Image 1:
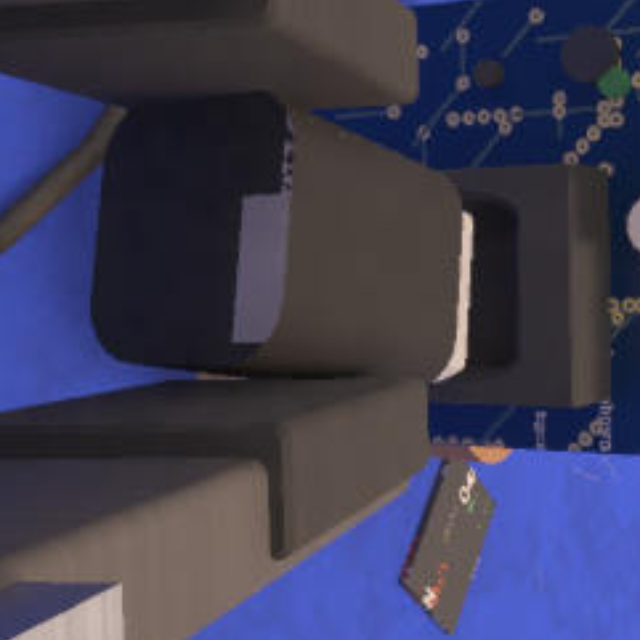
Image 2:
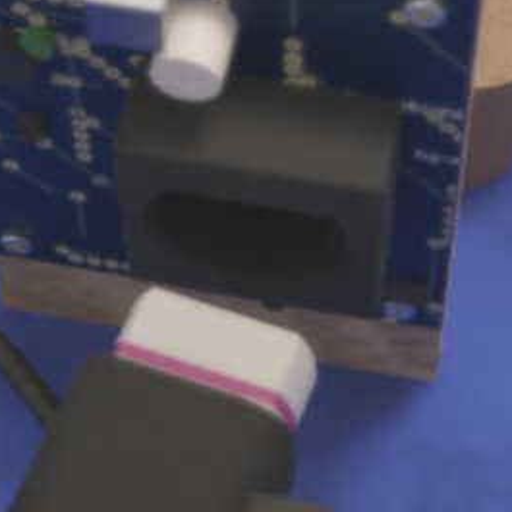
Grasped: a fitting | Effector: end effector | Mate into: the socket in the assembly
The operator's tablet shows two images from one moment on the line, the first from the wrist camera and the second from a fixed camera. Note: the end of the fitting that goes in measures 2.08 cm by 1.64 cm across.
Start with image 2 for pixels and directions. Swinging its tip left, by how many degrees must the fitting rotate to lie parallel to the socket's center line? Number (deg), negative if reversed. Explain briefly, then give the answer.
Tip at (227, 336)
10 mm back along its center line: (191, 417)
If it were straight, that would be at (206, 421)
The difference has a component of 15.9 px left
At about 9.65 px/mm, that's 15.9 / 9.65 = 1.6 mm
Its tail end leans asin(1.6 / 10) = 9° that way, so its tip points right
=> 9
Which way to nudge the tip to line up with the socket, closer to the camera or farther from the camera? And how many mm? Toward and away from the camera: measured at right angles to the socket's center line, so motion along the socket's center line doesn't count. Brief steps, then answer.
Image 2: tip at (227, 336), socket at (248, 238)
Image 1: tip at (425, 294), socket at (465, 286)
Let g be the gap along the axis, d the offset away from image 2's camera, and s the offset to the right in image 2
s ≈ 0.3 mm
In image 2 it looks 10.6 mm out along the axis: 0.87 g + 0.49 d = 10.6
In image 1 it looks 4.5 mm out along the axis: 0.48 g + 0.86 d + 0.14 s = 4.5
Solving: g = 13.5 mm, d = -2.4 mm
=> Farther, 2.4 mm
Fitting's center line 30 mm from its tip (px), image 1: (258, 246)
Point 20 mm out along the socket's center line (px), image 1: (376, 289)
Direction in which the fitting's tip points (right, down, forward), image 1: [0.42, 0.13, 0.90]
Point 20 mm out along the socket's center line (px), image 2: (208, 400)
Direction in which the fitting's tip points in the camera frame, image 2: [0.33, -0.74, 0.59]
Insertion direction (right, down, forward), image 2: [0.17, -0.77, 0.61]
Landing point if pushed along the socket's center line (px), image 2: (254, 229)
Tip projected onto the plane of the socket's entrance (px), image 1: (480, 291)
